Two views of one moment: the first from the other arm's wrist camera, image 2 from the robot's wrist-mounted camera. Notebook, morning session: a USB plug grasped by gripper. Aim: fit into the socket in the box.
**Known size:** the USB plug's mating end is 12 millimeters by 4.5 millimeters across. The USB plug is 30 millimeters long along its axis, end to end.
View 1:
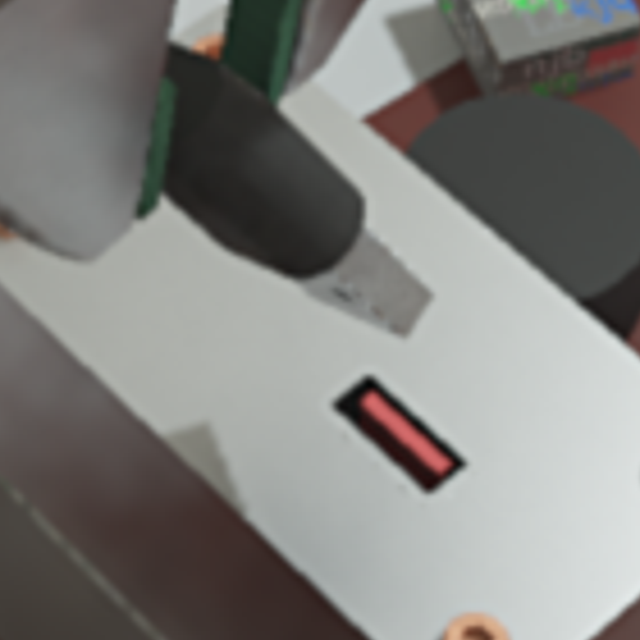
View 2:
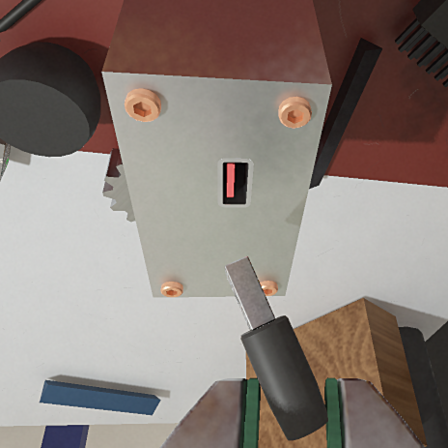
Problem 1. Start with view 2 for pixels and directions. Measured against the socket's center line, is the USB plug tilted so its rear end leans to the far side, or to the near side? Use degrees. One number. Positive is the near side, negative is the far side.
-26

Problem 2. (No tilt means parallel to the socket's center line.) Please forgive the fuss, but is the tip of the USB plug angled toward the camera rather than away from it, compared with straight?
Yes

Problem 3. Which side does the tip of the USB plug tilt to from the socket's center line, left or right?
Left

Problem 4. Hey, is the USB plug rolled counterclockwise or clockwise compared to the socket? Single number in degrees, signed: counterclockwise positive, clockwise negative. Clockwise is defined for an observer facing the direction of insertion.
+7

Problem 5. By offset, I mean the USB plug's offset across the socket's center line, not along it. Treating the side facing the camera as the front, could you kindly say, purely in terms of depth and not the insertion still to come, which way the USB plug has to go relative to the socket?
Toward the front

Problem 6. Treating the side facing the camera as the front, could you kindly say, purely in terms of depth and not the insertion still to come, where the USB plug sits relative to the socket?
Behind it
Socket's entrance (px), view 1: [398, 434]
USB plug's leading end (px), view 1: [372, 296]
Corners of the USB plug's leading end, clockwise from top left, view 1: [338, 251], [438, 294], [407, 342], [308, 297]
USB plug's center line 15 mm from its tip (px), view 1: [269, 200]
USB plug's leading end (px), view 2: [235, 264]
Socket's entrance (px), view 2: [235, 184]
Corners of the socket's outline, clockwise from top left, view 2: [222, 161], [248, 162], [246, 204], [222, 204]
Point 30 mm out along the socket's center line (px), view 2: [235, 322]
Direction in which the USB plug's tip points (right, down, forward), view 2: [-0.42, -0.89, 0.16]
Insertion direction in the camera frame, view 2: [-0.08, -0.78, 0.63]
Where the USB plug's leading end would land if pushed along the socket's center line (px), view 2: [235, 198]
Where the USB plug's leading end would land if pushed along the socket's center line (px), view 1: [363, 404]
